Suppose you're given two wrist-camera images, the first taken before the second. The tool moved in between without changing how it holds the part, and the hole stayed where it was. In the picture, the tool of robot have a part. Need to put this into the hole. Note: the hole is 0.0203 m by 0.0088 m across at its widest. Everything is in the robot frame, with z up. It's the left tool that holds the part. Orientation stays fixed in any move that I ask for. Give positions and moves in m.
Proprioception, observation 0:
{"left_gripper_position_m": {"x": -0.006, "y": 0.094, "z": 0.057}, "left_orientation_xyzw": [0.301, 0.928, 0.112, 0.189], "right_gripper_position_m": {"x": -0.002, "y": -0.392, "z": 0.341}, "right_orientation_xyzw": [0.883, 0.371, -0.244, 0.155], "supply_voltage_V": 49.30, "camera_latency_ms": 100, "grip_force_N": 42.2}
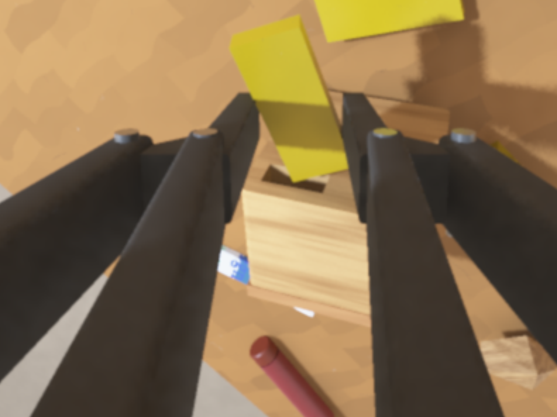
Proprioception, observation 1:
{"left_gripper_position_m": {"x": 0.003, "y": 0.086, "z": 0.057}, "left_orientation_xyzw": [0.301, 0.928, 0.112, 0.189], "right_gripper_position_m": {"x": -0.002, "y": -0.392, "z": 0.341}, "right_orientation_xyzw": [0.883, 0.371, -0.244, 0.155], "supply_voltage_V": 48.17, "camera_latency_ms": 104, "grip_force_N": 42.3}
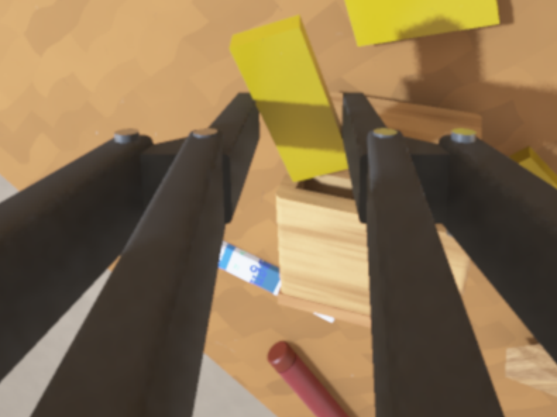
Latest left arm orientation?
[0.301, 0.928, 0.112, 0.189]
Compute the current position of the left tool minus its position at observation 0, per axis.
{"x": 0.009, "y": -0.008, "z": 0.000}
